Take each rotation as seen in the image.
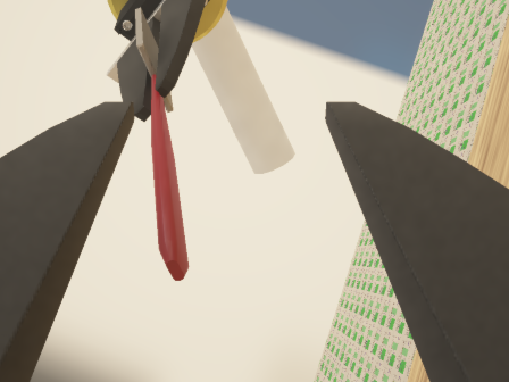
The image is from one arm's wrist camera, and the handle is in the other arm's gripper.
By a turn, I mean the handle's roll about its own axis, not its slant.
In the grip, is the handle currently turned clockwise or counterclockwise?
Clockwise
